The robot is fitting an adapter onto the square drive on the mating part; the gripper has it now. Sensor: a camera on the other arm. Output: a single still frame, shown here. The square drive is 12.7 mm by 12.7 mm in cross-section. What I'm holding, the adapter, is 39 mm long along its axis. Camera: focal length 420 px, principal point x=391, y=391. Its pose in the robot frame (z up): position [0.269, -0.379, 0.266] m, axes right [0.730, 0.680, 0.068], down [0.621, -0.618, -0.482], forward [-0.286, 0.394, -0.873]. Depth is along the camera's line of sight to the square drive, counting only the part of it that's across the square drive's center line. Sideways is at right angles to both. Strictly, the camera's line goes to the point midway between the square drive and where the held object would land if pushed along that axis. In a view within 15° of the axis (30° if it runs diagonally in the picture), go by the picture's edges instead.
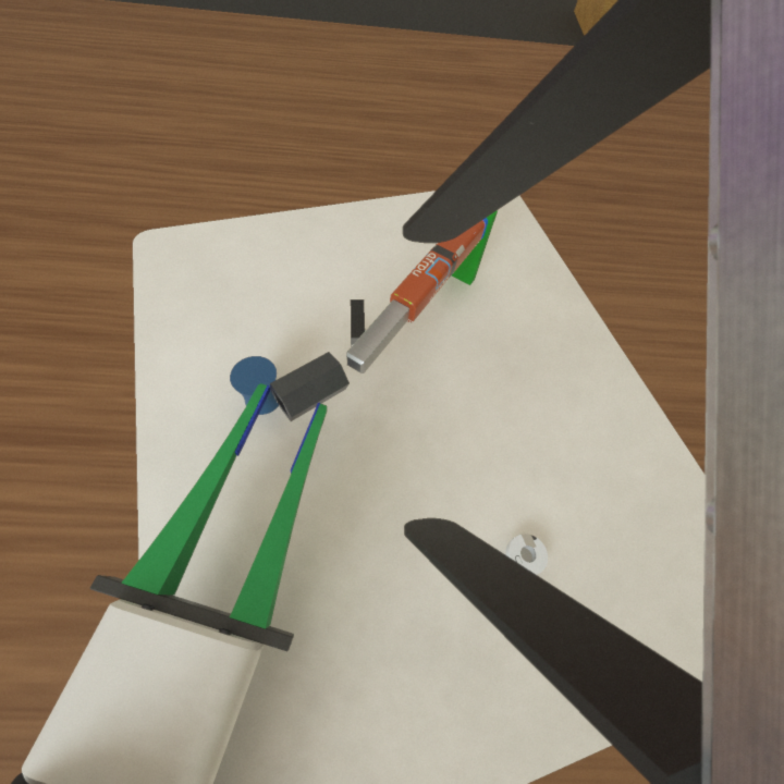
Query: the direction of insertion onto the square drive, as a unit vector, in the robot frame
[-0.17, 0.99, 0.00]
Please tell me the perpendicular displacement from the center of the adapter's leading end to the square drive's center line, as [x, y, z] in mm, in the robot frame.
[8.7, 1.5, 9.2]
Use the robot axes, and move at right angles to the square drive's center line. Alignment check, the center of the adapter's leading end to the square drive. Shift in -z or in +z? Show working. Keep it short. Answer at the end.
Move right ≈ 4.9 mm, along [0.92, 0.16, -0.37]
Move away from the camera ≈ -11.8 mm, along [-0.36, -0.06, -0.93]
z: 4.9 × -0.37 + -11.8 × -0.93 = 9.2 mm
Answer: +z
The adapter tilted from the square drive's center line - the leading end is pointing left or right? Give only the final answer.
right
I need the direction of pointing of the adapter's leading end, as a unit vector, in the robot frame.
[0.17, 0.99, -0.02]
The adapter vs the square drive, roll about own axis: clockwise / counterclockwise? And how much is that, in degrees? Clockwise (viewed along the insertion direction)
counterclockwise, 12 degrees
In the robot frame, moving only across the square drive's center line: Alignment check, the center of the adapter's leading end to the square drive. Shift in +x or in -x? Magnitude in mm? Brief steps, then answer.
Move right ≈ 4.9 mm, along [0.92, 0.16, -0.37]
Move away from the camera ≈ -11.8 mm, along [-0.36, -0.06, -0.93]
x: 4.9 × 0.92 + -11.8 × -0.36 = 8.8 mm
Answer: +x, 8.8 mm
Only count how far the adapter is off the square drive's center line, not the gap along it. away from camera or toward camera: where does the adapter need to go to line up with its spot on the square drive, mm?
toward camera, 11.8 mm
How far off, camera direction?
11.8 mm too far from the camera.
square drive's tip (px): x=353, y=364
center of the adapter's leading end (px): x=337, y=370
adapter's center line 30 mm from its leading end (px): x=294, y=395
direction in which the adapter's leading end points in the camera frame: [0.79, -0.49, 0.36]
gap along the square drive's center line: 4.3 mm
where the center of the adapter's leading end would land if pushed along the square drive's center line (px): x=342, y=365
